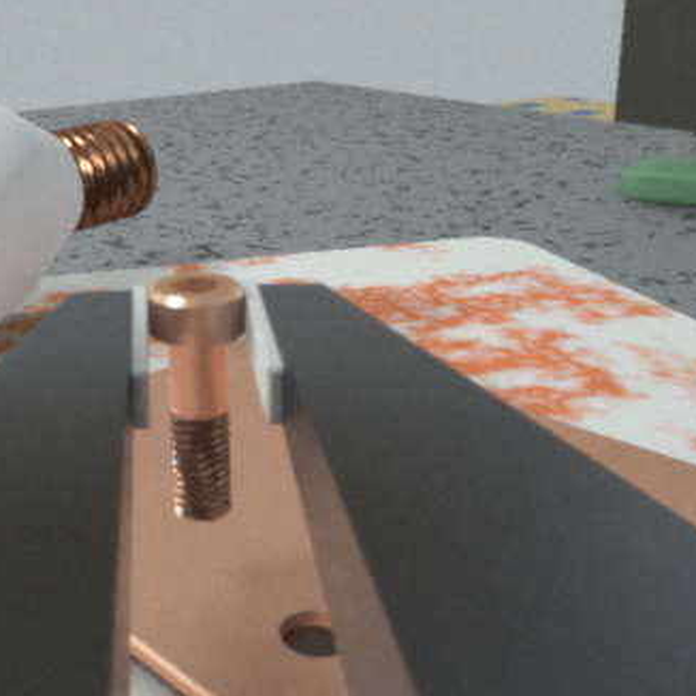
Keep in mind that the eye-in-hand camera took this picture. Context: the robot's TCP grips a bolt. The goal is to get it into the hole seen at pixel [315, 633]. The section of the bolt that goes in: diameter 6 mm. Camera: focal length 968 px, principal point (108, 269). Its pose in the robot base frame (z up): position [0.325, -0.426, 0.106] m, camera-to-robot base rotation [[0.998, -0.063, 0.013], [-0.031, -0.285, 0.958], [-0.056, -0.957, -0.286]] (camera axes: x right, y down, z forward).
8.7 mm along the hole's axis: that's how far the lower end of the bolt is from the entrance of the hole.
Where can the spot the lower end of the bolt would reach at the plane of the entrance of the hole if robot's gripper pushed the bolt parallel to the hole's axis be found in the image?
(205, 582)
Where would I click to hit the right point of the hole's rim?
(353, 635)
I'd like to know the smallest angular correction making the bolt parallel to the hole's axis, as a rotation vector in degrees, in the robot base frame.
[0, 0, 0]
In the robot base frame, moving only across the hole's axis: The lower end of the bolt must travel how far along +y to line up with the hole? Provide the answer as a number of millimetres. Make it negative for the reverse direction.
-9
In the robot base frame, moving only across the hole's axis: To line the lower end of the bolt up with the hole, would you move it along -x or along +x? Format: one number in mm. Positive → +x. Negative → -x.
+9
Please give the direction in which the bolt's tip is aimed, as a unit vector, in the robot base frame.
[0.00, 0.00, -1.00]
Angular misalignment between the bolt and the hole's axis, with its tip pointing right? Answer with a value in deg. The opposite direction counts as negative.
0.0
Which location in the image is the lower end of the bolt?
(202, 508)
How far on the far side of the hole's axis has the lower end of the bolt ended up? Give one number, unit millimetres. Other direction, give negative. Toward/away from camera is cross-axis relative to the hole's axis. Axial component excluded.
+8
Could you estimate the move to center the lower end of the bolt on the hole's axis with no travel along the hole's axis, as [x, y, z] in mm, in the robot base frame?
[9.4, -9.3, 0.0]
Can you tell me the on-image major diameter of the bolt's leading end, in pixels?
56 px
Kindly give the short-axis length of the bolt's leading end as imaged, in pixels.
30 px
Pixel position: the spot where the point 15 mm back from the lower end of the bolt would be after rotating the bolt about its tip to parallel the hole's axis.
(198, 373)
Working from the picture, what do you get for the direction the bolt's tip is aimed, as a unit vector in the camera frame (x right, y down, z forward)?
[0.06, 0.96, 0.29]
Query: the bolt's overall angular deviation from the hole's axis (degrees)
0.0 degrees
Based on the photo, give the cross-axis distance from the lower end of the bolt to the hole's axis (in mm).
13 mm
